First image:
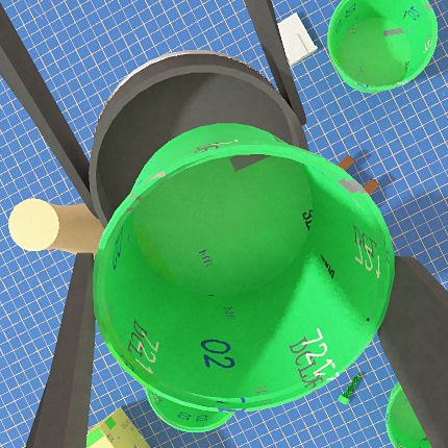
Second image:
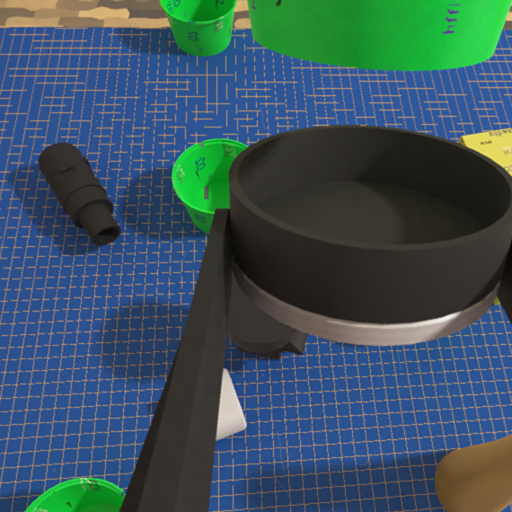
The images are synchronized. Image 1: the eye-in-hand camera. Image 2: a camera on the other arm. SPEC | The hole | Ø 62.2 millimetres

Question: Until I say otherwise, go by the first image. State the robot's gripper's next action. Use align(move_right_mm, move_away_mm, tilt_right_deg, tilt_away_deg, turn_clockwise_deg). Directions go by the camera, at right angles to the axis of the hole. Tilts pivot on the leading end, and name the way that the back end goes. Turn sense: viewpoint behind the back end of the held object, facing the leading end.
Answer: align(-3.2, 0.1, 0, 0, 0)
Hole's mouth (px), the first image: (201, 180)
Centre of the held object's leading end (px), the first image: (223, 216)
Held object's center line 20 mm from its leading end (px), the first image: (232, 249)
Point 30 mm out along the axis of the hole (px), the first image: (211, 220)
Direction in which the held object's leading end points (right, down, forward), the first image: [-0.08, -0.50, 0.86]
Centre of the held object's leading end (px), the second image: (371, 38)
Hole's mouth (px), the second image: (373, 174)
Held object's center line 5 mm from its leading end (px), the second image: (374, 12)
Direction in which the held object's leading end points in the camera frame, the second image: [-0.05, 0.84, 0.54]
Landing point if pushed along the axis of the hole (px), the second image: (359, 173)
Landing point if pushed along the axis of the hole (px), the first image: (211, 176)
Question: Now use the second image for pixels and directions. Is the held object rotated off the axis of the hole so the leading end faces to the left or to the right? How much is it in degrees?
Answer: 0 degrees
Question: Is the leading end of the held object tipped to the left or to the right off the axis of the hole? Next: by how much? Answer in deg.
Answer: 0 degrees
